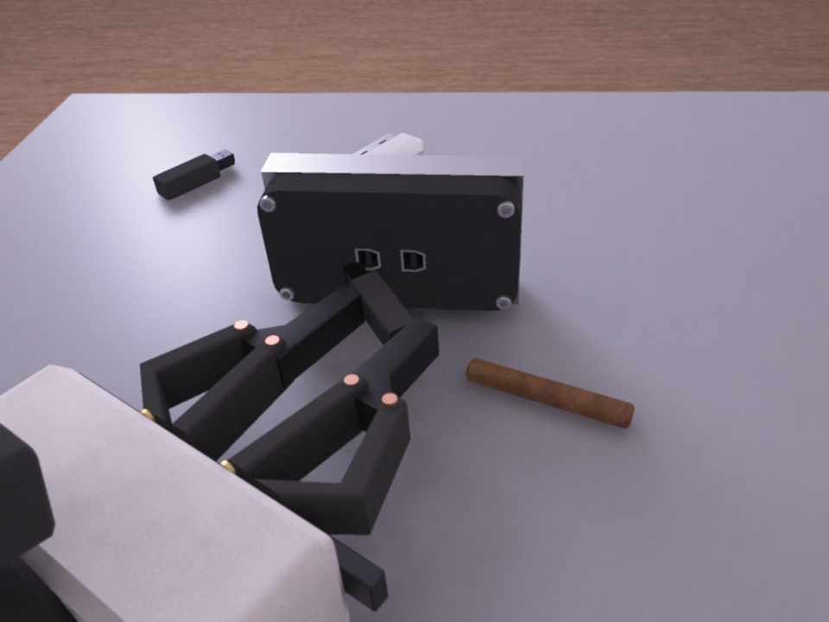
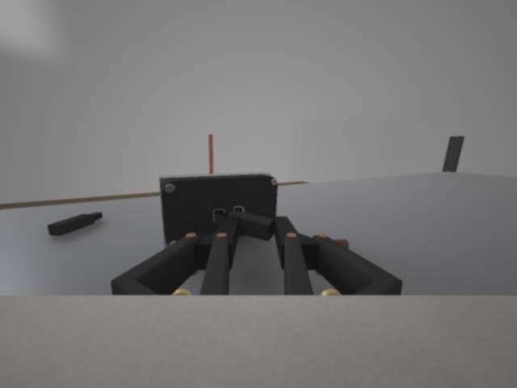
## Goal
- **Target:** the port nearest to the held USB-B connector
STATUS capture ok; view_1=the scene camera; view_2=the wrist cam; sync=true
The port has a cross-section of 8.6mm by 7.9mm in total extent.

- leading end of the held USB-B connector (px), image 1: (352, 270)
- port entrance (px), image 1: (368, 259)
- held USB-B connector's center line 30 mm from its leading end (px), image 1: (385, 315)
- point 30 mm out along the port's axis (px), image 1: (353, 307)
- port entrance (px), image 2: (219, 214)
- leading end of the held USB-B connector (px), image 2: (218, 216)
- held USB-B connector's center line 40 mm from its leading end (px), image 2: (264, 228)
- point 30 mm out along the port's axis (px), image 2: (232, 227)
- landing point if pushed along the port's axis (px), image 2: (214, 213)
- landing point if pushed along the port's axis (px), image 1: (357, 254)
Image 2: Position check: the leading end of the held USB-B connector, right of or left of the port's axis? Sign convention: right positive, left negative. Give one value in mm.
-4.1
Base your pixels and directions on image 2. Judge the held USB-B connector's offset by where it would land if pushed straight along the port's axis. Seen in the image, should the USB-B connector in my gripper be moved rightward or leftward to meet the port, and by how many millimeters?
Rightward, 4.1 mm
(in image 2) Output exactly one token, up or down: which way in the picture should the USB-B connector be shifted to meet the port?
down
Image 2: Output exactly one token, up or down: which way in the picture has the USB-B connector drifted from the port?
up
